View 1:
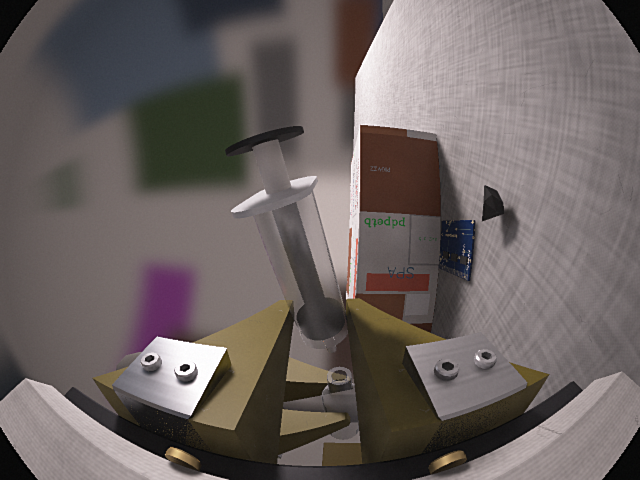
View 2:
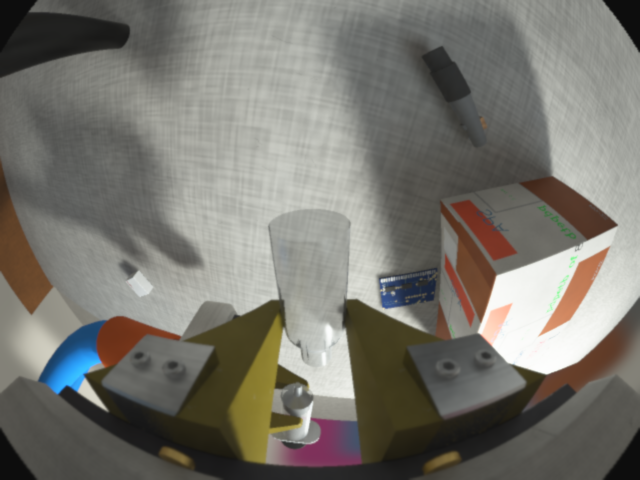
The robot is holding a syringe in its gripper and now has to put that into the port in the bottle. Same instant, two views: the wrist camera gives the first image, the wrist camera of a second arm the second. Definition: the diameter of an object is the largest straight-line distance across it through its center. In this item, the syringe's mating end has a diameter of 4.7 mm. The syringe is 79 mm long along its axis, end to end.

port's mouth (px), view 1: (339, 375)
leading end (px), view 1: (332, 349)
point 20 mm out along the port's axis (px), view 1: (336, 348)
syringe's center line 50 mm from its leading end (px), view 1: (293, 237)
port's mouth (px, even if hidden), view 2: (316, 354)
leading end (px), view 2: (297, 385)
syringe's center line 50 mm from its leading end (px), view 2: (295, 423)
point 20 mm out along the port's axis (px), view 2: (317, 376)
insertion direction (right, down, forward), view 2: [-0.02, -0.89, -0.46]
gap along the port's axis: 29.5 mm
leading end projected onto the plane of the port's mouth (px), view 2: (291, 355)
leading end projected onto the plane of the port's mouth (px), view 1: (336, 391)
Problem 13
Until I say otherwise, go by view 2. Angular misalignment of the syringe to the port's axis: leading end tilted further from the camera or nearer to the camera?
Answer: further
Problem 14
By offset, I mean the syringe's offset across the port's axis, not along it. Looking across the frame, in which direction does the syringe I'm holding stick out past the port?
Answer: To the left.
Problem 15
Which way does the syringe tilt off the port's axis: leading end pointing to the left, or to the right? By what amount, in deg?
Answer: right, 8°
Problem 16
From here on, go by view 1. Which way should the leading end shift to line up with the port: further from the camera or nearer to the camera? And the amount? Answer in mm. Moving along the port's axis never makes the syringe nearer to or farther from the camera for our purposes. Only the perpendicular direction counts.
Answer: further, 10.4 mm
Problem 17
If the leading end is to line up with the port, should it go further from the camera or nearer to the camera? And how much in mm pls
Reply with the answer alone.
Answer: further, 10.4 mm
